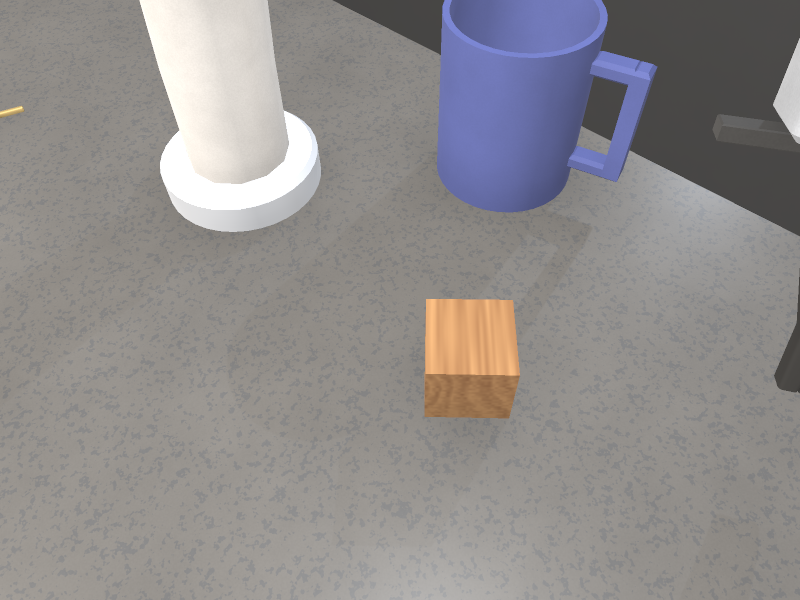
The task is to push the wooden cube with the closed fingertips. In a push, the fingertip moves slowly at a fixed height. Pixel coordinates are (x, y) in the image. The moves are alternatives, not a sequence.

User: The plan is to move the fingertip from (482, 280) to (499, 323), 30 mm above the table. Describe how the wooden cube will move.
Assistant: It slides, and turns clockwise by about 20° (seen from above).

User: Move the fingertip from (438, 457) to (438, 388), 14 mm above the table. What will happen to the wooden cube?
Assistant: It slides, and turns clockwise by about 20° (seen from above).

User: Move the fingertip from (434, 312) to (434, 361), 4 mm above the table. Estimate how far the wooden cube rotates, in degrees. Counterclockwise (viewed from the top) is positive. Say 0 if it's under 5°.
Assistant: 20

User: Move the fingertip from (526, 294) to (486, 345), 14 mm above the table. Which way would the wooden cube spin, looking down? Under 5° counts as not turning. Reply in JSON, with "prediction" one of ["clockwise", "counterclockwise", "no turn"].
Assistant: {"prediction": "clockwise"}
